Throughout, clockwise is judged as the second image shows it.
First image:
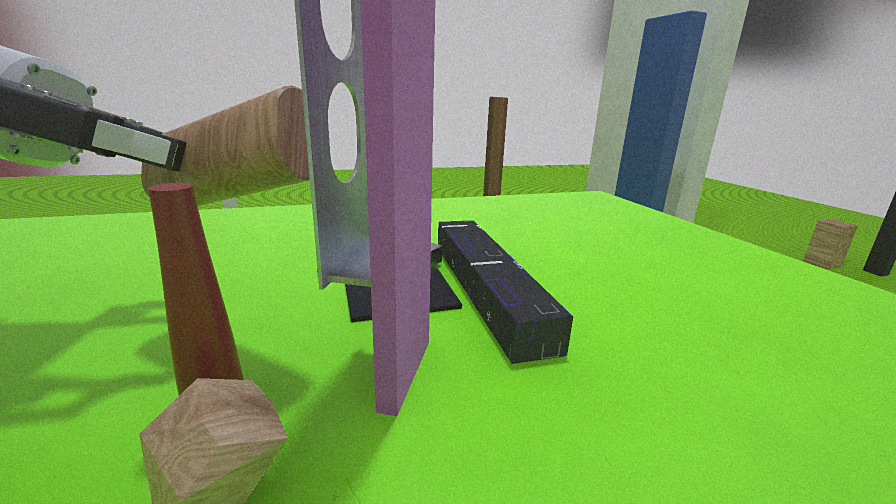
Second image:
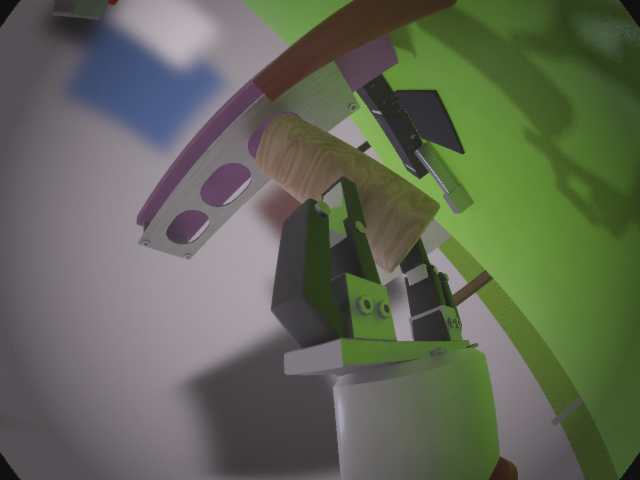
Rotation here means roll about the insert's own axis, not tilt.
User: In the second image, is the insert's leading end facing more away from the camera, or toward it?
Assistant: Away
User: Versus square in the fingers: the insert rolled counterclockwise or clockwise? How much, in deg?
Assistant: Counterclockwise, 16.0°
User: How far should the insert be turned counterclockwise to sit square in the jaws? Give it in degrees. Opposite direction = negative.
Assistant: -16.0
